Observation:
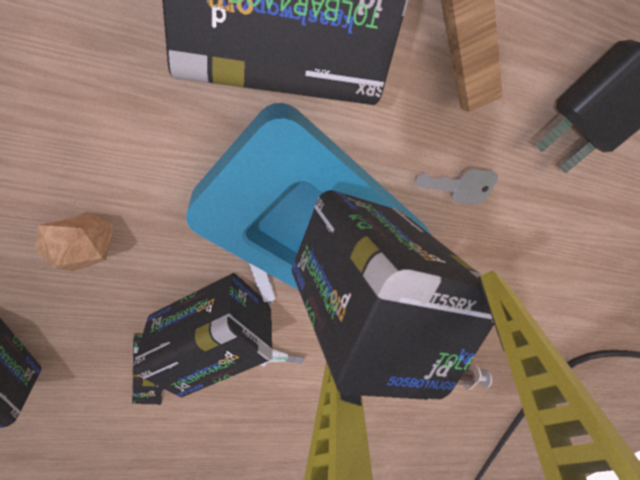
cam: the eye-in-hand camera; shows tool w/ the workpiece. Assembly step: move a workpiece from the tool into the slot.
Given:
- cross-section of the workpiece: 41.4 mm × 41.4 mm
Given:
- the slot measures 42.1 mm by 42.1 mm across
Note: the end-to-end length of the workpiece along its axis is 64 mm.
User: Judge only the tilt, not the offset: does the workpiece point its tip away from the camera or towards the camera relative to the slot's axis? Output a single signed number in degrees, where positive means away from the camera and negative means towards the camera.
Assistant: 12
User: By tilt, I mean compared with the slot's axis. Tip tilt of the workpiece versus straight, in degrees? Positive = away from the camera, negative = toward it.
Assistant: +12°
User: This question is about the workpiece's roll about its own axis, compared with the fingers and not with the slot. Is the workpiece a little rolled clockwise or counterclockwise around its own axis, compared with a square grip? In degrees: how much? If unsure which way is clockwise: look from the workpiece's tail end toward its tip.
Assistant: Counterclockwise, 22°
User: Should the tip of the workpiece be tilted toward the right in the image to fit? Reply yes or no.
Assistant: yes
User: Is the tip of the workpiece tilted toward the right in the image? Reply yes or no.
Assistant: no
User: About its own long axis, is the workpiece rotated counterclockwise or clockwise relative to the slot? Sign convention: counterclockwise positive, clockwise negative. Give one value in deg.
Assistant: 21
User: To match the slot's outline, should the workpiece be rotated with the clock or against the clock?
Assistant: with
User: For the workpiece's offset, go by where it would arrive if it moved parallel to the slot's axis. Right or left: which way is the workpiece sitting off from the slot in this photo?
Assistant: right
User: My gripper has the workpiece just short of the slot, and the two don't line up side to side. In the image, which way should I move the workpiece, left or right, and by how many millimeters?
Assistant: Left, 19.4 mm
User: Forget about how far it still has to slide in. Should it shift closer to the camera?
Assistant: No
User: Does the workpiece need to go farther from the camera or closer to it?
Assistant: Farther from the camera, by 7.5 mm.
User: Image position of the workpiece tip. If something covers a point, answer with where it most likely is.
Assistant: [348, 243]
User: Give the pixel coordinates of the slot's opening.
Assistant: [302, 232]
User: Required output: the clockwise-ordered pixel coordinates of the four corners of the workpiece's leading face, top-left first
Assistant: [322, 188], [405, 213], [369, 290], [289, 274]
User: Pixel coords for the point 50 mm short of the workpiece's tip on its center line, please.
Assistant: [401, 314]
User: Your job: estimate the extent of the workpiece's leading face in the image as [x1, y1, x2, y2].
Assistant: [289, 188, 405, 290]
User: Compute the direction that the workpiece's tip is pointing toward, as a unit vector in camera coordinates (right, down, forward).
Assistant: [-0.26, -0.43, 0.86]
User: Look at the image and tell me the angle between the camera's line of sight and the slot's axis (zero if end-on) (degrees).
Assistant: 40°
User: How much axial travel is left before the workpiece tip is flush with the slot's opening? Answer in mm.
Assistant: 22.6 mm
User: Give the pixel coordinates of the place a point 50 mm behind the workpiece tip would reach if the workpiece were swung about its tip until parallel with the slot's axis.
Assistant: [375, 344]
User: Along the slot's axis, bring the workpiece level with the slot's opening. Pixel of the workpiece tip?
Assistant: [339, 212]
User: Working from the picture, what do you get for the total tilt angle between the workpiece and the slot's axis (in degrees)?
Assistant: 16°
